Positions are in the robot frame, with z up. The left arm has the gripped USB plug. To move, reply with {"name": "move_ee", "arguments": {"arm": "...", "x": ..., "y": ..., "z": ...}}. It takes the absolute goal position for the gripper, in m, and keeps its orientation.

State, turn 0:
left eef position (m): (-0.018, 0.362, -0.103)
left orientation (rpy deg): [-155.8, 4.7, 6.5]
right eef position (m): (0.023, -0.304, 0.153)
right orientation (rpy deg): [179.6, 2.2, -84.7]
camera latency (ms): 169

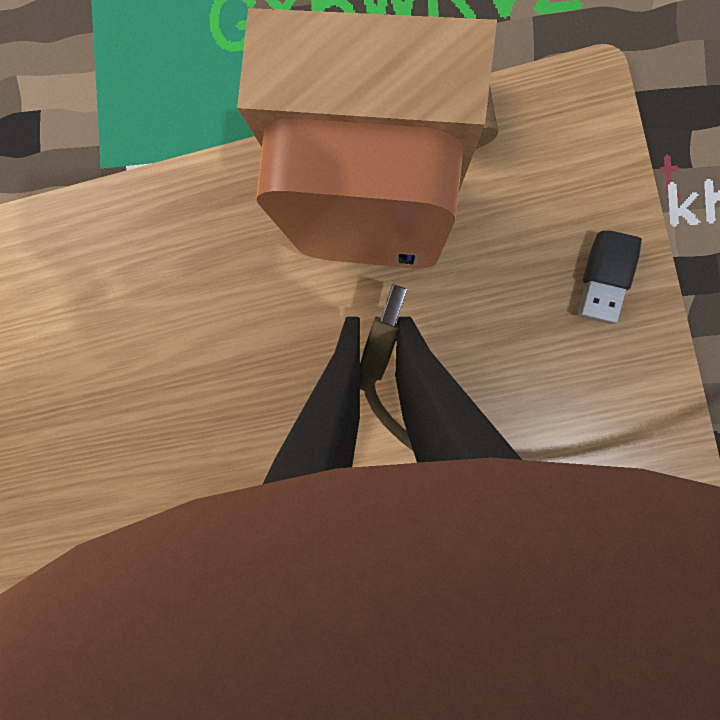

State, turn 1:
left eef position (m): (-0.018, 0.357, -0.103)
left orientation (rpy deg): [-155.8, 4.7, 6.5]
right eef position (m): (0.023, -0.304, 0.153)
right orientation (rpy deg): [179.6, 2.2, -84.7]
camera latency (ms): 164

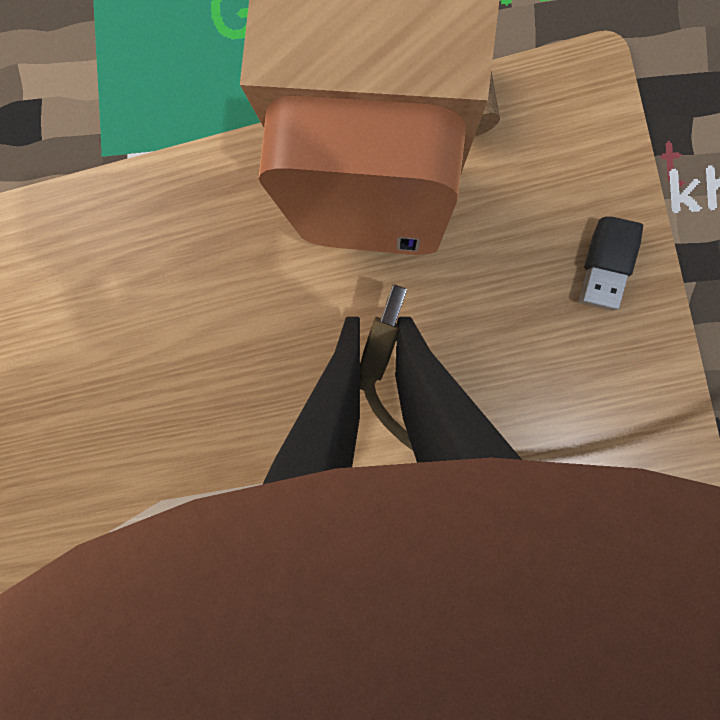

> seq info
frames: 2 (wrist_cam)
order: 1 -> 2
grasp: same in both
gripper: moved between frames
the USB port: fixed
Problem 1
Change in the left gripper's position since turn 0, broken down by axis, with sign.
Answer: (0.000, -0.005, 0.000)

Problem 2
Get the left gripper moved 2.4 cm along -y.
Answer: {"name": "move_ee", "arguments": {"arm": "left", "x": -0.018, "y": 0.333, "z": -0.103}}
